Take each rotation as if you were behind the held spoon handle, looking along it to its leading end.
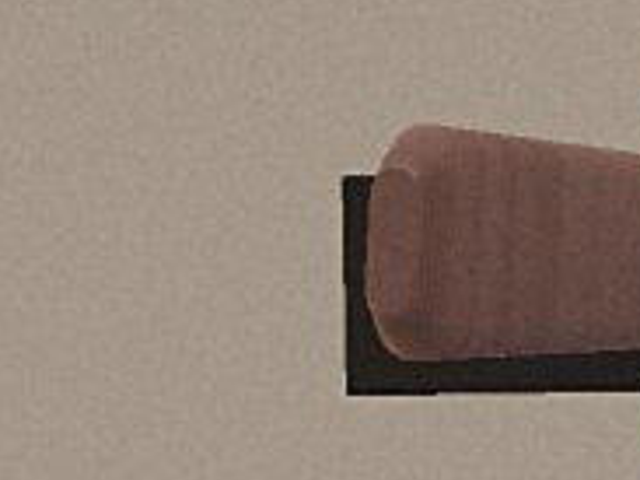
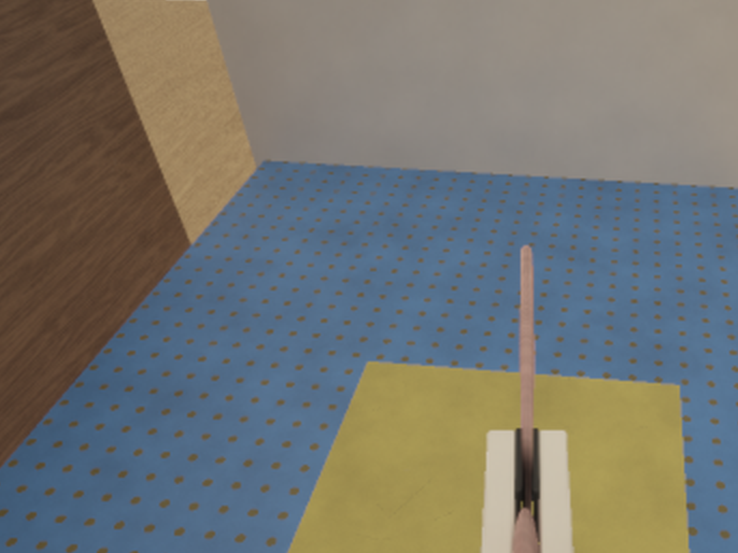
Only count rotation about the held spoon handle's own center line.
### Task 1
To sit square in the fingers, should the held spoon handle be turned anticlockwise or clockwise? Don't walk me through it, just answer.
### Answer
clockwise
